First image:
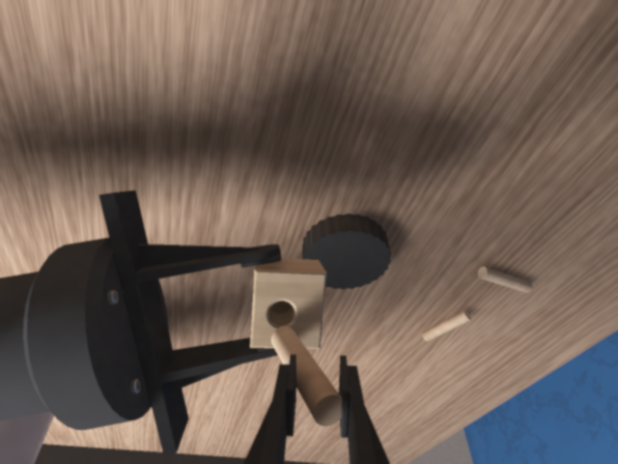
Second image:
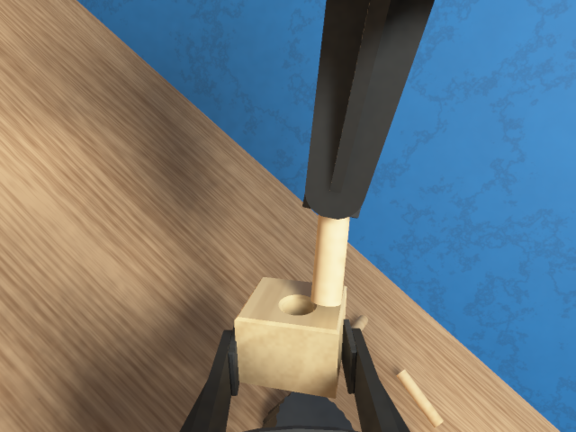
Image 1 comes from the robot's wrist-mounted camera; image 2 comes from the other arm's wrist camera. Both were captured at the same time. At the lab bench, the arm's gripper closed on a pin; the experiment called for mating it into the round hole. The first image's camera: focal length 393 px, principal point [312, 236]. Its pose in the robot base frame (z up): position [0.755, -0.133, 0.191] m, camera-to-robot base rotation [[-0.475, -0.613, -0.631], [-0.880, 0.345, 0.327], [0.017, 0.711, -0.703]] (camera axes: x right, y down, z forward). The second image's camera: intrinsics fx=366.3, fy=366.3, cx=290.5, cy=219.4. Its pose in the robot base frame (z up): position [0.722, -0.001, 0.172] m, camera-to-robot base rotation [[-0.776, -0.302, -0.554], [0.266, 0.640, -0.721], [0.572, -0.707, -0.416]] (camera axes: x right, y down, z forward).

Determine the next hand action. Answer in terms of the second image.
Swing the pin's rear end 4 degrees left and 13 degrees closer to the camera, pivoting on its tip. Move the pin 8.6 mm left. Then slide it straight in.
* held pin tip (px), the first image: [283, 337]
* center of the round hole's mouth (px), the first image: [281, 314]
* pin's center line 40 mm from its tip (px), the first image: [322, 399]
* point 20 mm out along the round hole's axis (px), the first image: [284, 335]
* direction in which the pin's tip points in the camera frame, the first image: [-0.34, -0.20, 0.92]
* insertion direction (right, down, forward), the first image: [-0.12, -0.16, 0.98]
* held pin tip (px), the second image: [326, 301]
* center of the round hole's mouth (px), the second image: [297, 304]
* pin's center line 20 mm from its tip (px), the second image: [332, 236]
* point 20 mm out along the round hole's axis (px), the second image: [298, 244]
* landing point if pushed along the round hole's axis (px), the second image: [325, 306]
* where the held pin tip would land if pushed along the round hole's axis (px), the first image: [283, 335]
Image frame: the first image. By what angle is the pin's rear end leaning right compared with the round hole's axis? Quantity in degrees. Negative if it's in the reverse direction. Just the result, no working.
13
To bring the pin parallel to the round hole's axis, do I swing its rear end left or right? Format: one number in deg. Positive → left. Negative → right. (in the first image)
13
